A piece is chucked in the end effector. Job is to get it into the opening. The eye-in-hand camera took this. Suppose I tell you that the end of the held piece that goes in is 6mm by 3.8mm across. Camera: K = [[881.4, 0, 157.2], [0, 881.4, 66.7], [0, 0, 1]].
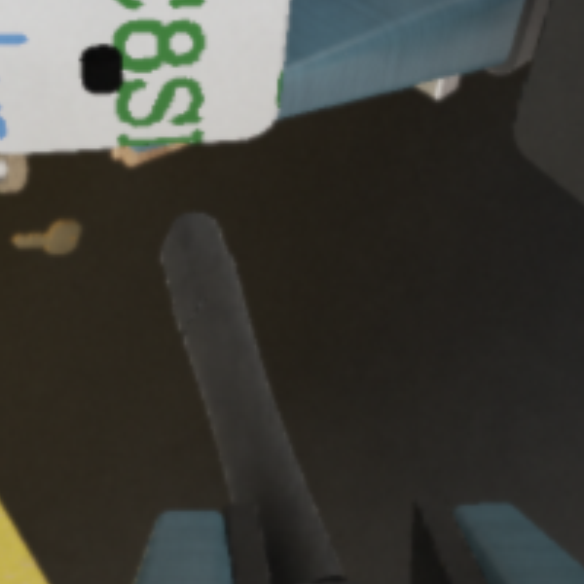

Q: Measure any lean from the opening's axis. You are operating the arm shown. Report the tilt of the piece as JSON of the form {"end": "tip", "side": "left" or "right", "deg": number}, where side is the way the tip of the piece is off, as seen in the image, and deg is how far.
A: {"end": "tip", "side": "left", "deg": 7}

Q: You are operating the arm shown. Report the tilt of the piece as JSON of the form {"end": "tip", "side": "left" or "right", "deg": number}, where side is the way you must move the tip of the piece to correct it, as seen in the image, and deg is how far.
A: {"end": "tip", "side": "right", "deg": 7}

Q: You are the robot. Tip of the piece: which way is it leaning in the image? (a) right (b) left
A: b

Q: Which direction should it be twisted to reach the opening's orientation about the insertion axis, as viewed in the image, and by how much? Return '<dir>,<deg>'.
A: counterclockwise,21

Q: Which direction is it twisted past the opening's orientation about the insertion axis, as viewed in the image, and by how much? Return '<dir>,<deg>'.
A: clockwise,21

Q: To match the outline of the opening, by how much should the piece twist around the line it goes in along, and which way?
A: Anticlockwise, 21°.

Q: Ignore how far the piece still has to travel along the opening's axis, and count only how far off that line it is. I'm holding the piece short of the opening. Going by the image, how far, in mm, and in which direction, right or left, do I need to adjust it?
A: 6.3 mm, left

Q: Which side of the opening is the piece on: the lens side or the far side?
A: the far side
